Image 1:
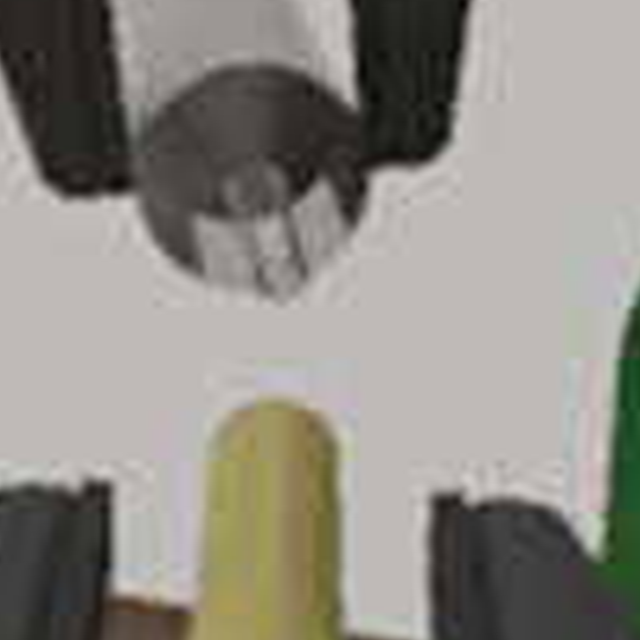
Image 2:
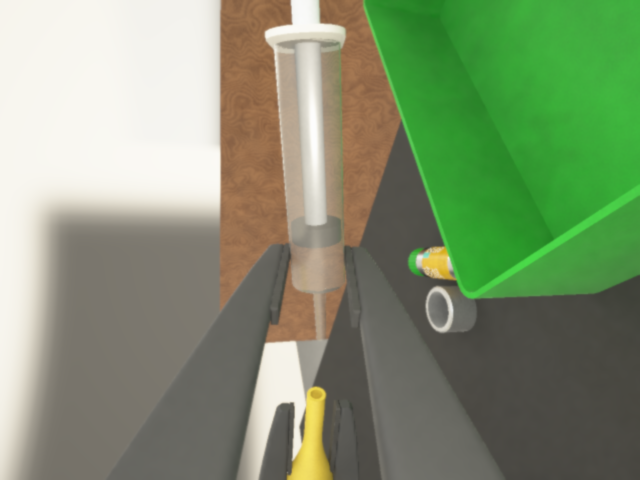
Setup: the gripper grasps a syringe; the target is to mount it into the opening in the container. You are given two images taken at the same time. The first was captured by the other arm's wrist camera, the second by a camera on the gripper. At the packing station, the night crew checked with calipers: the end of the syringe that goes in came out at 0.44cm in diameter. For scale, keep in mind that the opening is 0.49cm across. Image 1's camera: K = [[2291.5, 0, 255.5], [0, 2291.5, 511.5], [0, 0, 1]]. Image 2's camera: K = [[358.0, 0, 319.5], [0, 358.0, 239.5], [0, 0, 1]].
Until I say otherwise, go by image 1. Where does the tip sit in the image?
[282, 279]
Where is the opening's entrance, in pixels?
[273, 458]
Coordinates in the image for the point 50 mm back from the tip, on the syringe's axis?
[229, 96]
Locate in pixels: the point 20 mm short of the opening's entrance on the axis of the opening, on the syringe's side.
[277, 328]
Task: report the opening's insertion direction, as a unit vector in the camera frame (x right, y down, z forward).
[-0.02, 0.44, -0.90]
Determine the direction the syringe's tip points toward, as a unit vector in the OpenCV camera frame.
[0.08, 0.41, -0.91]
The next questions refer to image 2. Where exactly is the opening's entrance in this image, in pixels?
[316, 394]
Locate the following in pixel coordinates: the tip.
[321, 338]
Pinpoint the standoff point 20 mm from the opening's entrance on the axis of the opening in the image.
[319, 354]
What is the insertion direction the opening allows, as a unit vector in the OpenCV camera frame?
[-0.06, 0.93, 0.37]
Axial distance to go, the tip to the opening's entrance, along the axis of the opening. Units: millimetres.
28 mm
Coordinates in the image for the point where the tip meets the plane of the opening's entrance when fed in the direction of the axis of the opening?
[316, 395]
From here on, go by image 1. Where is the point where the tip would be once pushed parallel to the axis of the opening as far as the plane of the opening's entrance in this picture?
[277, 450]
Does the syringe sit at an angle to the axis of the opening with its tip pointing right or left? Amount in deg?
right, 6°
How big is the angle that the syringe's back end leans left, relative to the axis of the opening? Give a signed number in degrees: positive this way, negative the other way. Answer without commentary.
+6
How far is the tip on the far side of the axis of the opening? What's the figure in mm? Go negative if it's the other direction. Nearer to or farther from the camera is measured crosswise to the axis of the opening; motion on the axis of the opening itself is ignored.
0
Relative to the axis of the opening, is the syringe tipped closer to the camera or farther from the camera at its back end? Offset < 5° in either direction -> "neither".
neither
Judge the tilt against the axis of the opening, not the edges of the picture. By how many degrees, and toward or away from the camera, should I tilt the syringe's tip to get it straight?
2 degrees, away from the camera.
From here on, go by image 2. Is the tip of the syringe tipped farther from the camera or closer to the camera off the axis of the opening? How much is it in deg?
closer, 1°
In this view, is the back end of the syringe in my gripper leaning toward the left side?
Yes
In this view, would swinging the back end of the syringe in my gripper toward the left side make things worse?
Yes
